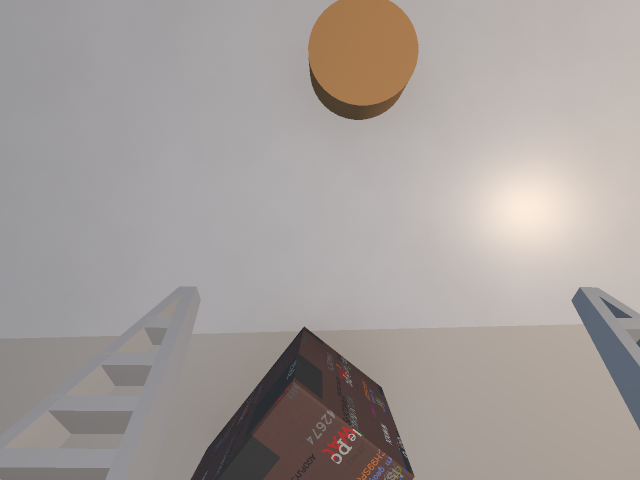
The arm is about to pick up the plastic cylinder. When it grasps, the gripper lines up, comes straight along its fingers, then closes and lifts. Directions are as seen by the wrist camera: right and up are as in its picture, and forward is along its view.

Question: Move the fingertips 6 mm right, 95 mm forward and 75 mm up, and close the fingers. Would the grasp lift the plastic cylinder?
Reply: No.

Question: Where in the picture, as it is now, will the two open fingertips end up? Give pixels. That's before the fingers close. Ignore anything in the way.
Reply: [268, 118] and [463, 117]

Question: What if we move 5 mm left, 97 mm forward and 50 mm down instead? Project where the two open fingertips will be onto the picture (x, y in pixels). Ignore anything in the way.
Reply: [248, 365] and [441, 366]

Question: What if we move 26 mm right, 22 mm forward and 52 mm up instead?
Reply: [302, 121] and [612, 121]
